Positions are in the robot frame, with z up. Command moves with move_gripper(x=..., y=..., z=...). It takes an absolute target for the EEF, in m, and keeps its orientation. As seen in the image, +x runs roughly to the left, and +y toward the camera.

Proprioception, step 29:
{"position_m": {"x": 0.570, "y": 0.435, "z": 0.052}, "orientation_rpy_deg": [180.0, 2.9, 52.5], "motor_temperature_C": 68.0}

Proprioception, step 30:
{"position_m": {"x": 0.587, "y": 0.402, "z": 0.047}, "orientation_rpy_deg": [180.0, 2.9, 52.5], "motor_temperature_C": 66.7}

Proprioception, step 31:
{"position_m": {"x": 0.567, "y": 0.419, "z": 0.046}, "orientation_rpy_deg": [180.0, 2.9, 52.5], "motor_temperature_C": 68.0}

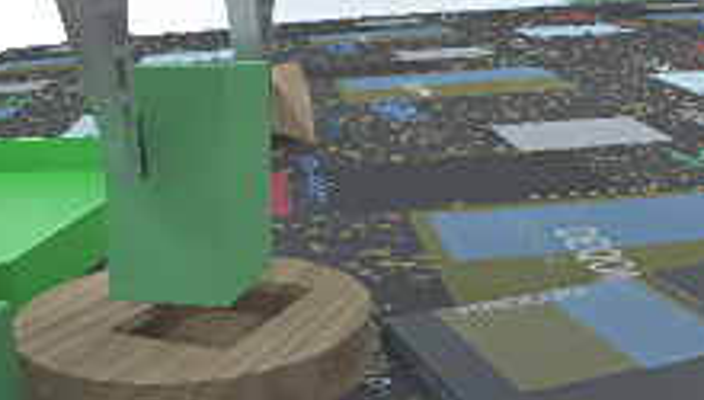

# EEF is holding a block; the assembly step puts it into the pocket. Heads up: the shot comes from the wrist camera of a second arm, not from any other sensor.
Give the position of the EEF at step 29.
{"x": 0.570, "y": 0.435, "z": 0.052}
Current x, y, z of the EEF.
{"x": 0.567, "y": 0.419, "z": 0.046}
